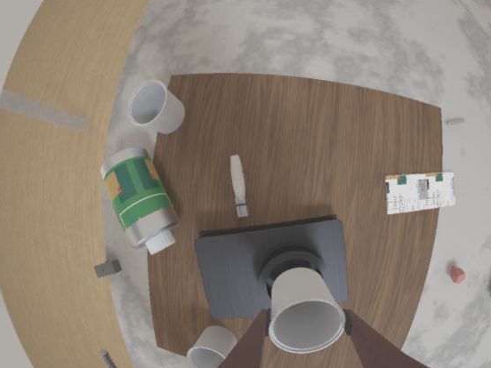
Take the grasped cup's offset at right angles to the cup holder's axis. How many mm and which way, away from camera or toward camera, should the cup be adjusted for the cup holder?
2.2 mm toward the camera.

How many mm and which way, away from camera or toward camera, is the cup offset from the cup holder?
2.2 mm away from the camera.

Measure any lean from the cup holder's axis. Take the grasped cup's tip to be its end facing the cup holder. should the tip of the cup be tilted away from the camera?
yes

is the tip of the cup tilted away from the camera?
no

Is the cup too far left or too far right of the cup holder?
right

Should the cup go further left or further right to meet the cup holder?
left
